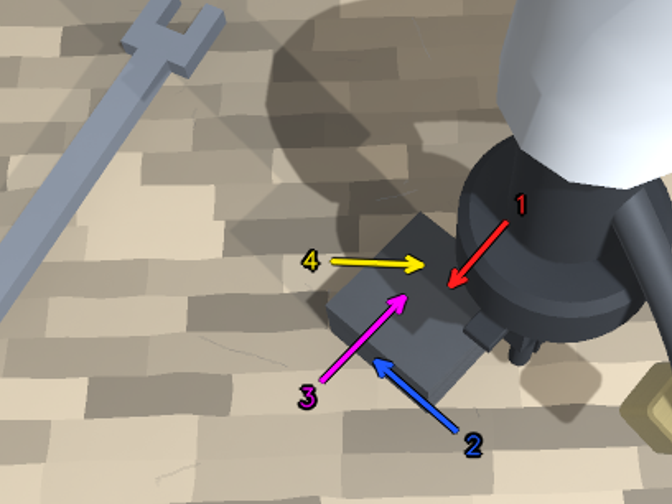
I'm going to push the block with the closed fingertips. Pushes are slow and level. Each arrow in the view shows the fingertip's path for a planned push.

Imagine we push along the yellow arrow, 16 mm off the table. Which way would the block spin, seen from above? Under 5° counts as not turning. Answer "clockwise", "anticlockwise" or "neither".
clockwise
